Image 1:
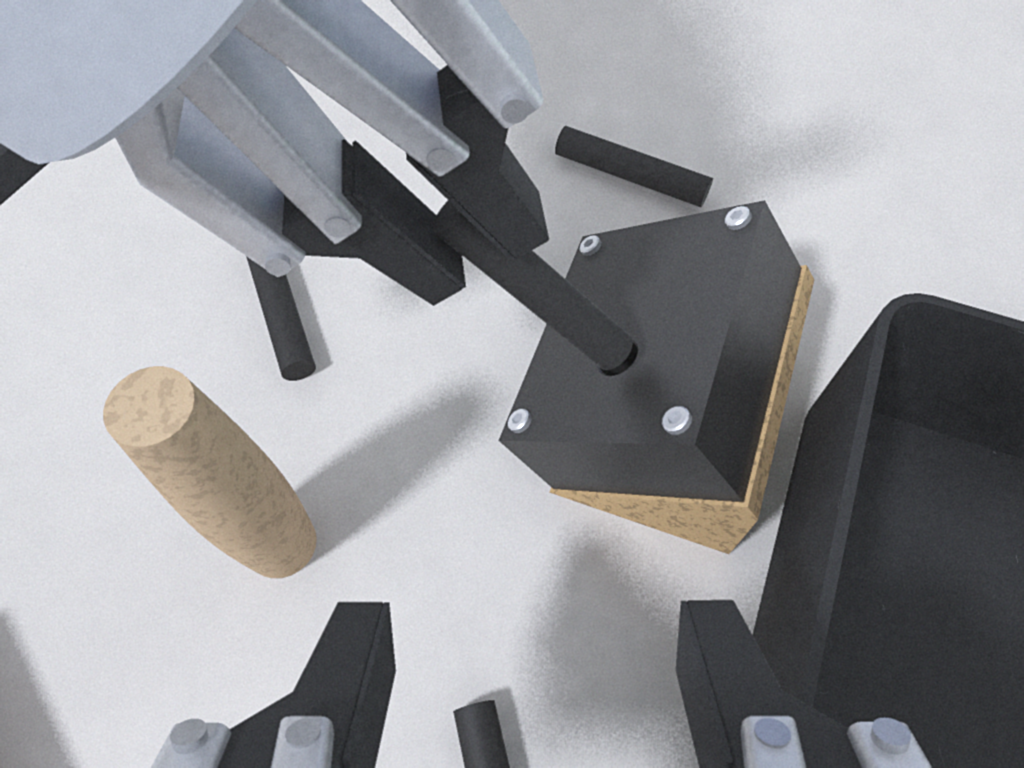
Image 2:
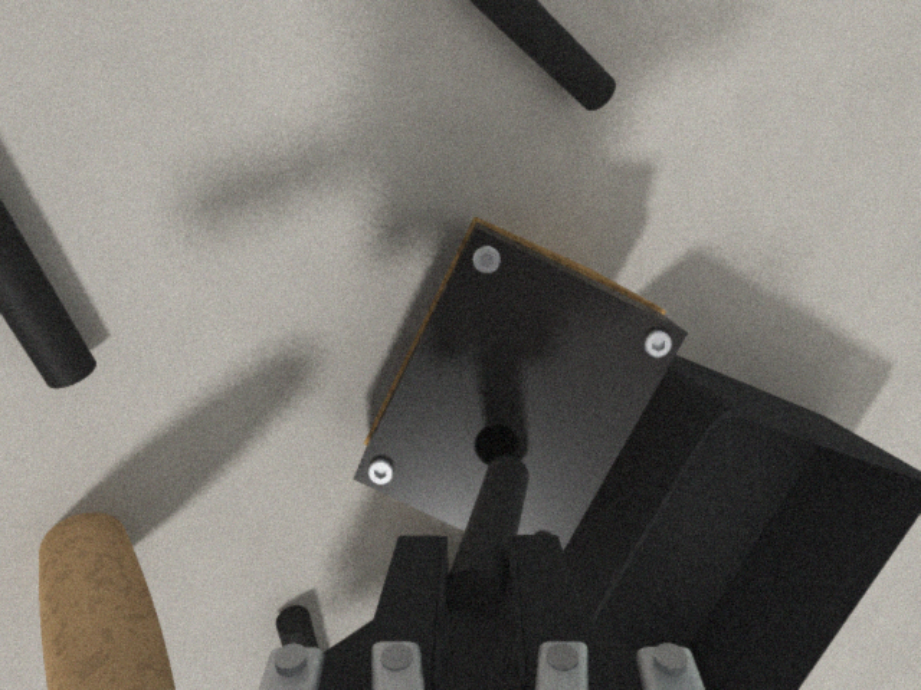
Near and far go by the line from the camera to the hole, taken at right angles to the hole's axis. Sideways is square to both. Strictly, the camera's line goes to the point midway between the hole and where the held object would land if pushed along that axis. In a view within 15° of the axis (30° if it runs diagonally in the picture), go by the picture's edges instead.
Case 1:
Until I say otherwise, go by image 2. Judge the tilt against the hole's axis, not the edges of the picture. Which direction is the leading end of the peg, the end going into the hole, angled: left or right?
right
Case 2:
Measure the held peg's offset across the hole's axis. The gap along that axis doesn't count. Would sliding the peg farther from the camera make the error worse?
Yes
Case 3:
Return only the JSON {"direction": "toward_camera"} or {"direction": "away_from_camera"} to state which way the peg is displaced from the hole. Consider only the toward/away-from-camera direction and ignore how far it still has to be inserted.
{"direction": "away_from_camera"}
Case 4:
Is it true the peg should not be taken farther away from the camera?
Yes
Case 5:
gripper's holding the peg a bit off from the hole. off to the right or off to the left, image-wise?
to the right
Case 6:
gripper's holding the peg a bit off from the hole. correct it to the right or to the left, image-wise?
to the left
